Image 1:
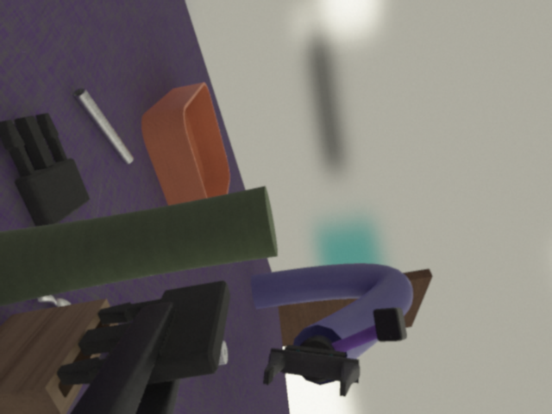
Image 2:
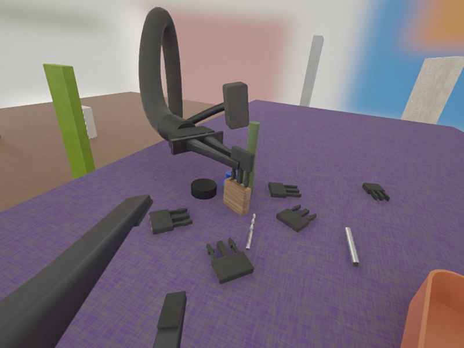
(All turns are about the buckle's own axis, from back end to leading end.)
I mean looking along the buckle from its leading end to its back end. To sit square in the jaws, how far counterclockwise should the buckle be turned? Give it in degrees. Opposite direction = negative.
0
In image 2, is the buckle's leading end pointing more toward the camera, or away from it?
away
